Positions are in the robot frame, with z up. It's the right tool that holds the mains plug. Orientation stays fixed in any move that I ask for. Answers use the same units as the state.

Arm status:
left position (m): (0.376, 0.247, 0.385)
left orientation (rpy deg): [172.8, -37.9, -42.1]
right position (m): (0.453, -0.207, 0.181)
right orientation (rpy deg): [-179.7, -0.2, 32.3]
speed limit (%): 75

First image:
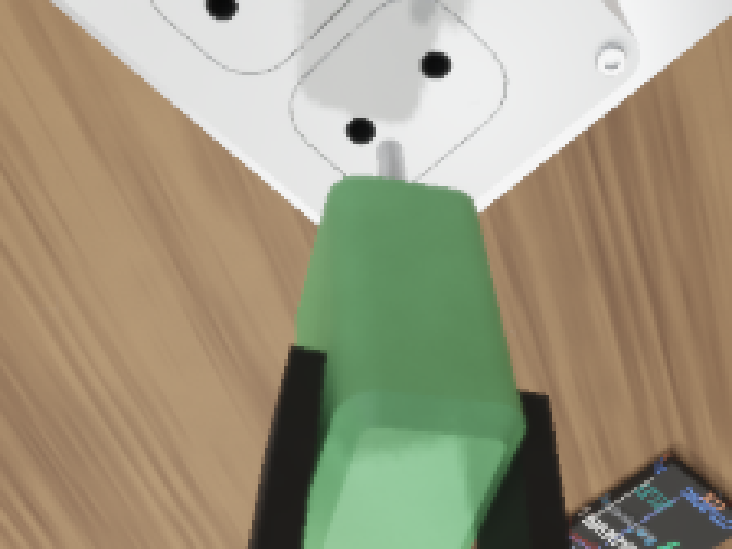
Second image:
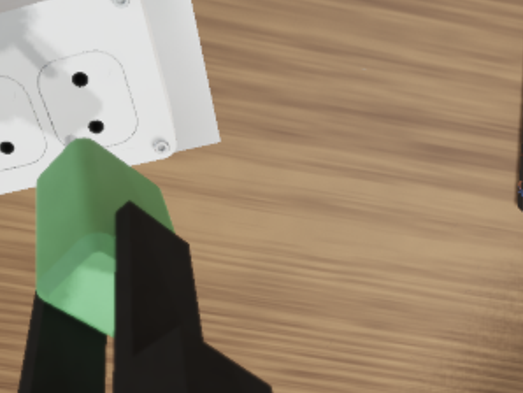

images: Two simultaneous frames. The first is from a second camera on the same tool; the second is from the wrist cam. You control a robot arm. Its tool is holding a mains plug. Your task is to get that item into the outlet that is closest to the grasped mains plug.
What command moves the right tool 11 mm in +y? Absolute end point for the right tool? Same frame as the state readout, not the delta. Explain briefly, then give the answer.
Now at (0.453, -0.207, 0.181)
Move by (0.000, 0.011, 0.000)
x: 0.453 + 0.000 = 0.453
y: -0.207 + 0.011 = -0.196
z: 0.181 + 0.000 = 0.181
Answer: (0.453, -0.196, 0.181)
